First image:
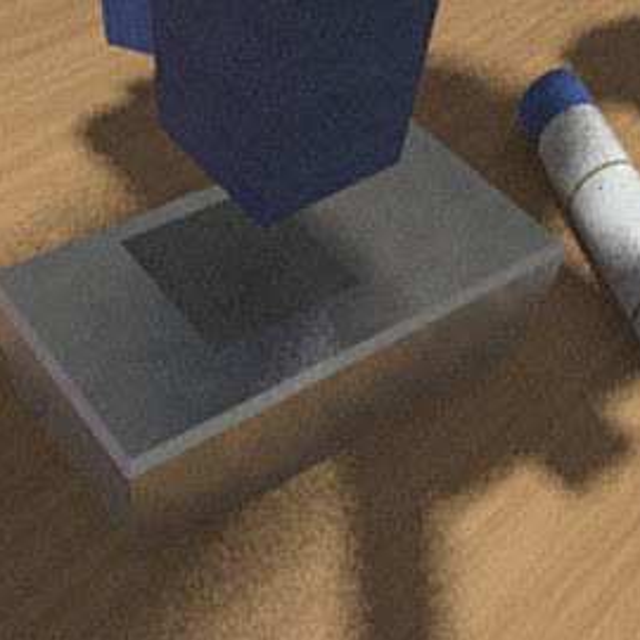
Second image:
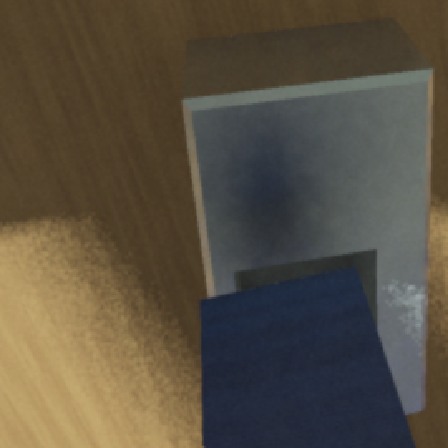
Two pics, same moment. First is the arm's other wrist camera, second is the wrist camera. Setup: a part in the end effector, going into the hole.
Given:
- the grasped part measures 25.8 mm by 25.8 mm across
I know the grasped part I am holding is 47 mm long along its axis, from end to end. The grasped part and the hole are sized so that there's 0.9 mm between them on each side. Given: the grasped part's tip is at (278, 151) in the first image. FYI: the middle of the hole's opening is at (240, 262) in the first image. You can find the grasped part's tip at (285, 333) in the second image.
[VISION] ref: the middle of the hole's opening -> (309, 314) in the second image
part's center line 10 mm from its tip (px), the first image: (284, 84)
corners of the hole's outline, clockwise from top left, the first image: (119, 241), (260, 184), (361, 283), (216, 352)
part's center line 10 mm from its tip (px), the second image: (295, 389)
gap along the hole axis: 11.7 mm

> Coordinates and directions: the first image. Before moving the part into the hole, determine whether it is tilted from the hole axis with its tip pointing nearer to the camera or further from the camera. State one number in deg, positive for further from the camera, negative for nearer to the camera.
2.1

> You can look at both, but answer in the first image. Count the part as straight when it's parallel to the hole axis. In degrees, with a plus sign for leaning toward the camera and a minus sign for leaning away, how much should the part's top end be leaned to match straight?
-2.1°

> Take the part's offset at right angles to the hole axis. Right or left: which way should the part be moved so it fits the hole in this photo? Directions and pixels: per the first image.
left

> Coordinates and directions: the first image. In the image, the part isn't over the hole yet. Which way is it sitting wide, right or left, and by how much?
Right, 4.7 mm
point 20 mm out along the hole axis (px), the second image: (328, 417)

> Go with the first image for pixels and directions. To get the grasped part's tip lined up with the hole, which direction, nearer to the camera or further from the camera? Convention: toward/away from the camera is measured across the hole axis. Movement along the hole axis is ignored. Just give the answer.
nearer
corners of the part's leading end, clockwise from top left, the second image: (208, 297), (347, 267), (354, 364), (226, 395)
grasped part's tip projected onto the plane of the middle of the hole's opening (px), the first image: (272, 219)
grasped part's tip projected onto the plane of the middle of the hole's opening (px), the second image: (278, 279)
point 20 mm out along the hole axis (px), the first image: (245, 139)

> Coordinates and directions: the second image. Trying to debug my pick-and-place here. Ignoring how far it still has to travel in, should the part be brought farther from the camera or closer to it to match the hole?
Farther

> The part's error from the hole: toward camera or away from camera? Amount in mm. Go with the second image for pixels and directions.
Toward camera, 10.7 mm.
